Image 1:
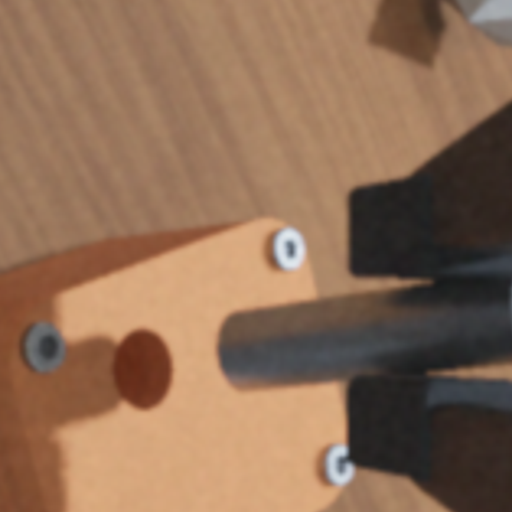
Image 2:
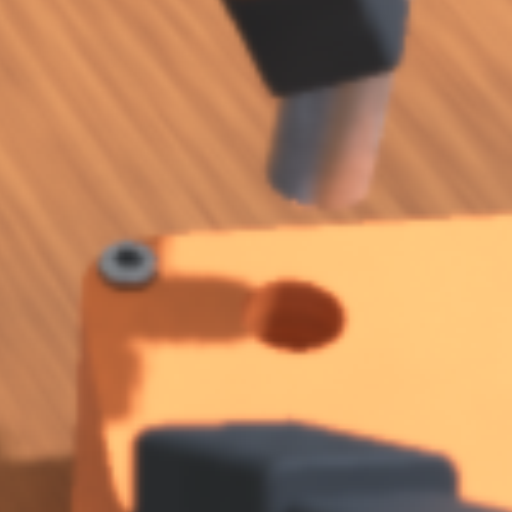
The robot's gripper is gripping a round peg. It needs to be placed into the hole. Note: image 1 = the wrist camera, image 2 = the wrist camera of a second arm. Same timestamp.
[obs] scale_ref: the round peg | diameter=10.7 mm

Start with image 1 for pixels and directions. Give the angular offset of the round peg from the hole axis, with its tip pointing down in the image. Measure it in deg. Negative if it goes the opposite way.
3

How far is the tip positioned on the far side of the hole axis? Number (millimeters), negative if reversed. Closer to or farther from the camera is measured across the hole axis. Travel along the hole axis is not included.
0.8

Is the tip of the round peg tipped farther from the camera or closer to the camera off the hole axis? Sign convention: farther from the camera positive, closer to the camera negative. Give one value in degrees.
-5

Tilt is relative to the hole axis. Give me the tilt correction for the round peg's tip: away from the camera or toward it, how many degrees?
Away from the camera, 5°

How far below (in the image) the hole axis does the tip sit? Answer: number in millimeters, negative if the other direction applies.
-1.7

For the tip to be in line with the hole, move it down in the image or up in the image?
down
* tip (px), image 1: [239, 351]
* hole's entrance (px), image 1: [143, 369]
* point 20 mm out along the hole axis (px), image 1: [251, 364]
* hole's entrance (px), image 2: [293, 315]
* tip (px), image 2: [315, 181]
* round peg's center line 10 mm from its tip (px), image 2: [332, 102]
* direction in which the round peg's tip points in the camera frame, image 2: [-0.10, 0.80, 0.59]
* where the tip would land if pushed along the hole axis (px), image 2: [302, 305]
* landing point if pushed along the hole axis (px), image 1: [147, 356]
